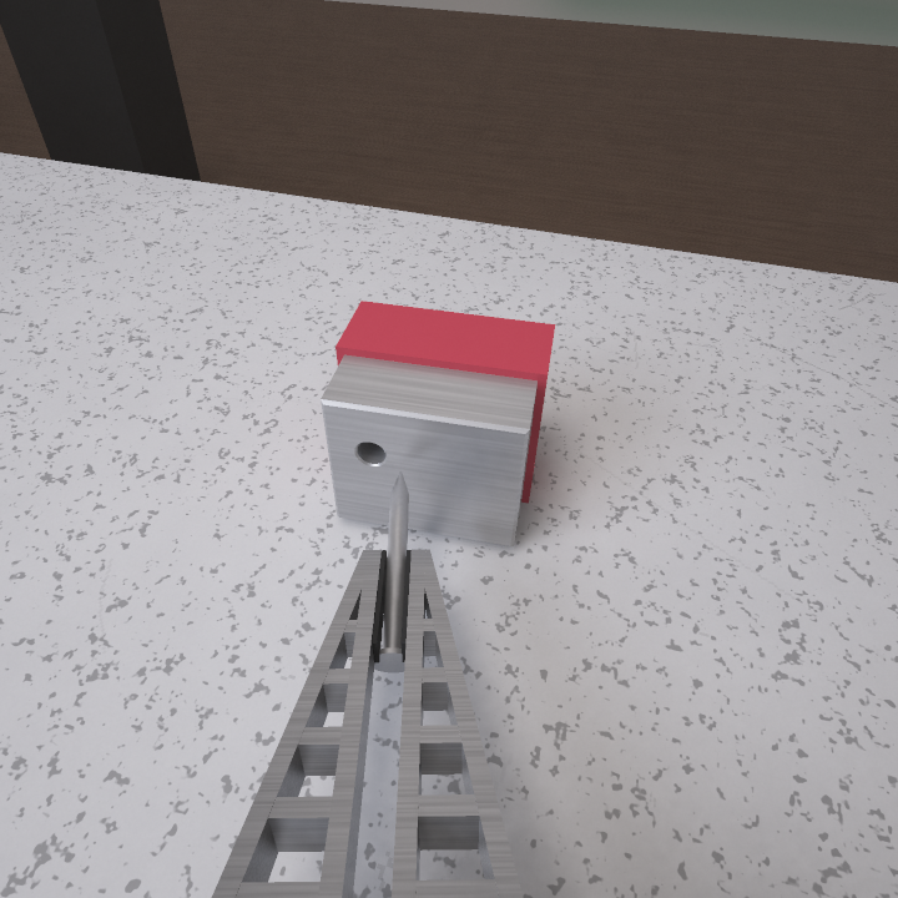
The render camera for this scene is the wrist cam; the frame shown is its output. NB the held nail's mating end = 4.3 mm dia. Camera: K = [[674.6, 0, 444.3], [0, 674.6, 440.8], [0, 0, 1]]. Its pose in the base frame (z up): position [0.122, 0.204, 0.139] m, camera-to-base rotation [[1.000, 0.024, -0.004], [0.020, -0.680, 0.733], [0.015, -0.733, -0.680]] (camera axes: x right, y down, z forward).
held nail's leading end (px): (400, 472)
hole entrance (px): (370, 454)
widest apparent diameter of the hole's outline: 30 px
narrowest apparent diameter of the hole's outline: 20 px
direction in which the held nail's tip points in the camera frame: [-0.01, -0.76, 0.65]
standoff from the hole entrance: 2.2 mm
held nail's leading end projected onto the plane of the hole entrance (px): (402, 465)
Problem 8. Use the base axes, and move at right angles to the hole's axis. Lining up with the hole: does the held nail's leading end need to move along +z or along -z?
+z
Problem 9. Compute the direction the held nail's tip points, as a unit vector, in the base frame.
[-0.03, 0.99, 0.11]
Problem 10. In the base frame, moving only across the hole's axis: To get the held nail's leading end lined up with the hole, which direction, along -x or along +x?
-x
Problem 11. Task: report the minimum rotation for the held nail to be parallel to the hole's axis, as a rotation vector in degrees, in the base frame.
[-6, 1, -12]
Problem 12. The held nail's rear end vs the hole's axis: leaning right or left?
right
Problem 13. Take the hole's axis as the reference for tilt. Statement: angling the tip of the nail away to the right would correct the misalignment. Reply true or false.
true
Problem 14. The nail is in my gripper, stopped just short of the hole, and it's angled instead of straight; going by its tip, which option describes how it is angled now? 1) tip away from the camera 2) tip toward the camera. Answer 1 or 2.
2
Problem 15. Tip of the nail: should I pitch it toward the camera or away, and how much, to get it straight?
Away, 3°
